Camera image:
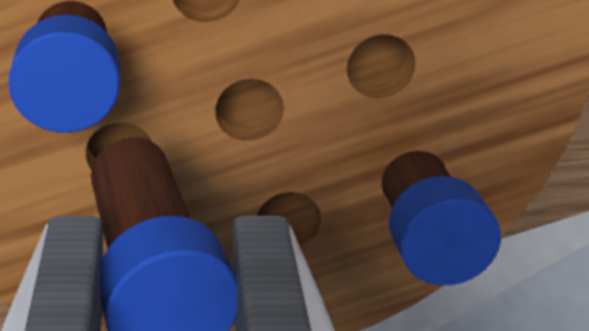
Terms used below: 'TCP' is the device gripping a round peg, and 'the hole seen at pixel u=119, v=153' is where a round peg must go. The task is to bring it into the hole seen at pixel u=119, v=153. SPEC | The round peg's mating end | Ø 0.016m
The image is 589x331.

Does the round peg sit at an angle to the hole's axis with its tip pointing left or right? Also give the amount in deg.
Left, 9°

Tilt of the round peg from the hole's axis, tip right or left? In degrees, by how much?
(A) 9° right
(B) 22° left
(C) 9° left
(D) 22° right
C

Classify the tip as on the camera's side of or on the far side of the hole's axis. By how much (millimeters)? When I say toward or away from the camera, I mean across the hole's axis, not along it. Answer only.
Camera's side, 12 mm

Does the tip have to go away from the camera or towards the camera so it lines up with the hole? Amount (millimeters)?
Away, 12 mm

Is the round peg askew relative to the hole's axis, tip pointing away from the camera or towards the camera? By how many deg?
0°

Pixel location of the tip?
[129, 172]

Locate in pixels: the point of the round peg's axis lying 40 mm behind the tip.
[172, 306]

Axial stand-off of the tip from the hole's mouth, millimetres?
28 mm

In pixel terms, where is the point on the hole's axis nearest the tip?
[119, 223]

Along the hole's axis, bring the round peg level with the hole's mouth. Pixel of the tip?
[128, 107]
